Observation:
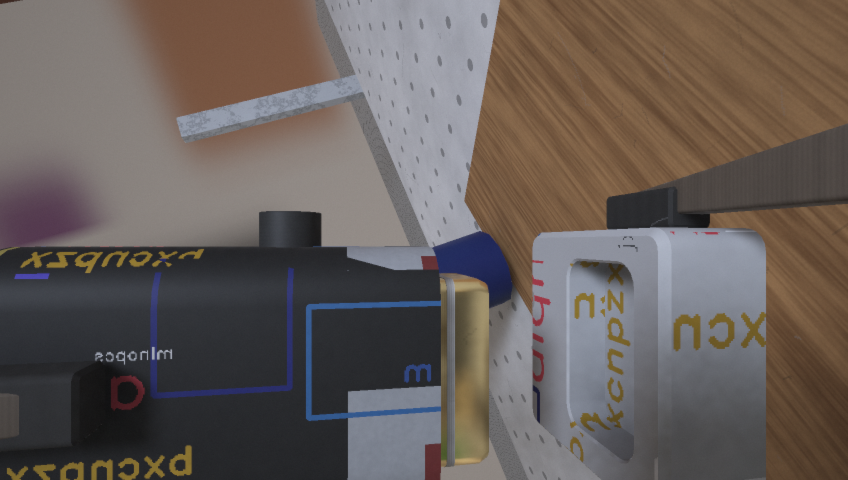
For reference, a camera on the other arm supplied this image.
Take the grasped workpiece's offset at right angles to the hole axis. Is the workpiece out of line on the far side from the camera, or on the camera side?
On the camera side, 1 mm.
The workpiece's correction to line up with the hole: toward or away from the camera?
Away
